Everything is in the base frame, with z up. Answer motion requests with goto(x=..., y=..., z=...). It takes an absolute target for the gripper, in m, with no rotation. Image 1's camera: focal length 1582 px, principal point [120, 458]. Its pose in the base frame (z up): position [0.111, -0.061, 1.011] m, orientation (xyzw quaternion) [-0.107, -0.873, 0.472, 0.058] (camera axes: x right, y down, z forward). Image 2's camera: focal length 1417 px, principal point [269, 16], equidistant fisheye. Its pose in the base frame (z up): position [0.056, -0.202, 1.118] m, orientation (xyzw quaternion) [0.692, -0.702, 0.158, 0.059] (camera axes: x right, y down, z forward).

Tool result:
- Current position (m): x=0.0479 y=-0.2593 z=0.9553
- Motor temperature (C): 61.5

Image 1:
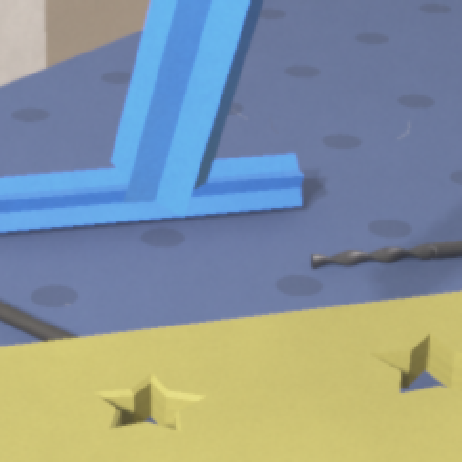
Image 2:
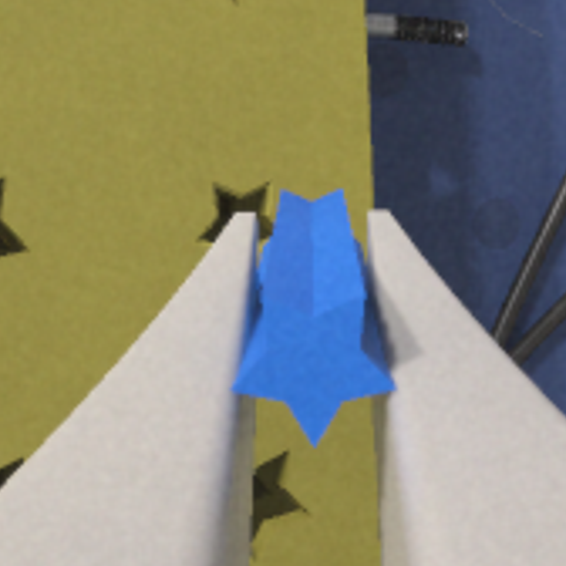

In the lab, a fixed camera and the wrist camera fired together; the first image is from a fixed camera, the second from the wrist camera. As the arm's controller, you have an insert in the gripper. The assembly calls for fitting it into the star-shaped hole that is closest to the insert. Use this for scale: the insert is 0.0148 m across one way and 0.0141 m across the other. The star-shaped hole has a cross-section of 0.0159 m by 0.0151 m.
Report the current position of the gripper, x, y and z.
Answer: x=0.0479 y=-0.2593 z=0.9553
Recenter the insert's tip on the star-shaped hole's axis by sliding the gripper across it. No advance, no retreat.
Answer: goto(x=0.0487, y=-0.2602, z=0.9553)
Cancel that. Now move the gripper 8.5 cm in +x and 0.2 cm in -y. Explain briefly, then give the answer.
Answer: Now at x=0.0479 y=-0.2593 z=0.9553
Move by x=0.0850 y=-0.0020 z=0.0000
x: 0.0479 + 0.0850 = 0.1329
y: -0.2593 - 0.0020 = -0.2613
z: 0.9553 + 0.0000 = 0.9553
Final answer: goto(x=0.1329, y=-0.2613, z=0.9553)
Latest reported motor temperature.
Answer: 61.5 C
